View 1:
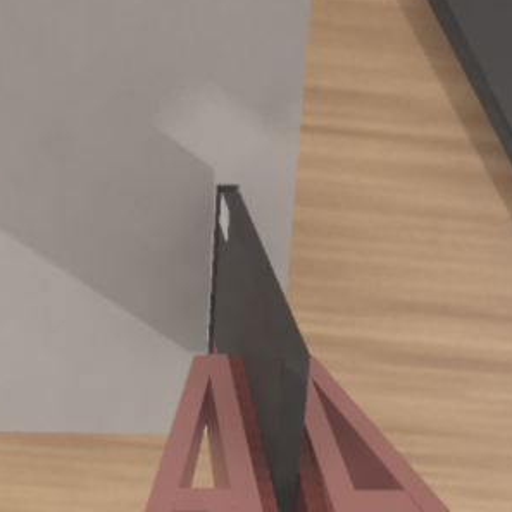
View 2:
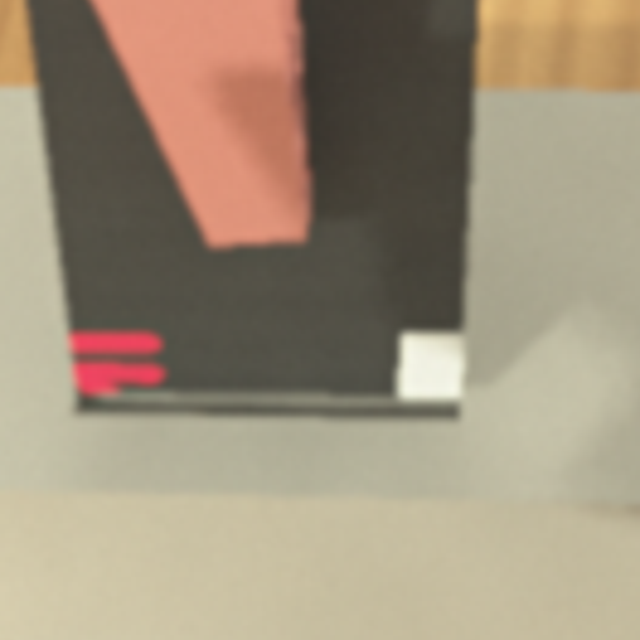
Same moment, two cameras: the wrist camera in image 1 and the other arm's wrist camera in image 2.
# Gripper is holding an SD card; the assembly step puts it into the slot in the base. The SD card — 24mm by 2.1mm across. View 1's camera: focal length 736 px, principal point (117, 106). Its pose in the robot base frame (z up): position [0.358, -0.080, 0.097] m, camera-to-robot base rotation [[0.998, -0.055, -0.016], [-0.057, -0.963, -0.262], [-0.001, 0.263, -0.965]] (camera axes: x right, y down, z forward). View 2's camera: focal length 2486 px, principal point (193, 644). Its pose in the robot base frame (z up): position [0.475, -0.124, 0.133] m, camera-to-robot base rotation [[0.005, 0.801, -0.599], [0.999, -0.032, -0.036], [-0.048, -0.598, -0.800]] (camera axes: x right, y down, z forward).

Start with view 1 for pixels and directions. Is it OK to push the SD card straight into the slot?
Yes. It's lined up and straight, so guide it straight in.

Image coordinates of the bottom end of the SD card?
(224, 285)

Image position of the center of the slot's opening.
(221, 279)

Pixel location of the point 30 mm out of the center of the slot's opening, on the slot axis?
(271, 460)

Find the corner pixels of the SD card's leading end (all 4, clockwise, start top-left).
(221, 191), (239, 191), (228, 373), (211, 373)

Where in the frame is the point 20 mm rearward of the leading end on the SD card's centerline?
(255, 393)

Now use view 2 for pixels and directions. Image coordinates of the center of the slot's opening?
(267, 400)

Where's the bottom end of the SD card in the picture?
(267, 385)

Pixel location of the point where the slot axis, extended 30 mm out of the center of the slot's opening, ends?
(254, 21)

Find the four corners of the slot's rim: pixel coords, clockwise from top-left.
(78, 382), (461, 389), (461, 417), (74, 410)

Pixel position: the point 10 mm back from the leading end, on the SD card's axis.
(263, 270)

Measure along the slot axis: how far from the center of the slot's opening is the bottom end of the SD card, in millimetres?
1.6 mm

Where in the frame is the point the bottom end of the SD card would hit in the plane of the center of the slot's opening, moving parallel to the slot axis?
(268, 401)

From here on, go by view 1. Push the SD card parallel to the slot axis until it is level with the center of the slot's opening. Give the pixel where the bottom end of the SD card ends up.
(223, 279)
